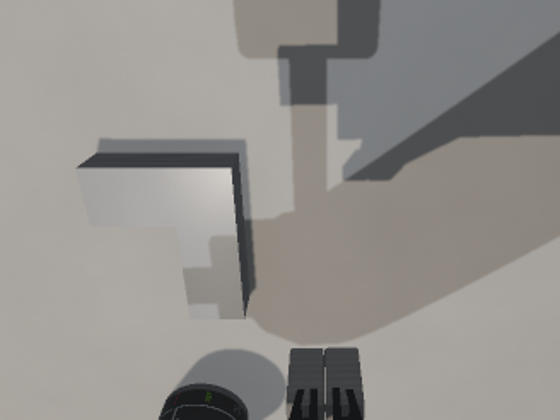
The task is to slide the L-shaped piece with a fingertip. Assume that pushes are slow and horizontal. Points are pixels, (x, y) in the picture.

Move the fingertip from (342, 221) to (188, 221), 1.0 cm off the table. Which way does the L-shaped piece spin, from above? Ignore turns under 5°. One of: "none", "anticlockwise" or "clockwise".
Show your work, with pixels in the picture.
In the picture, it goes mostly left.
The center of mass is at (188, 223).
The push's line passes through the center of mass.
Pushing left, through the center of mass, slides it with almost no turn.
Answer: none
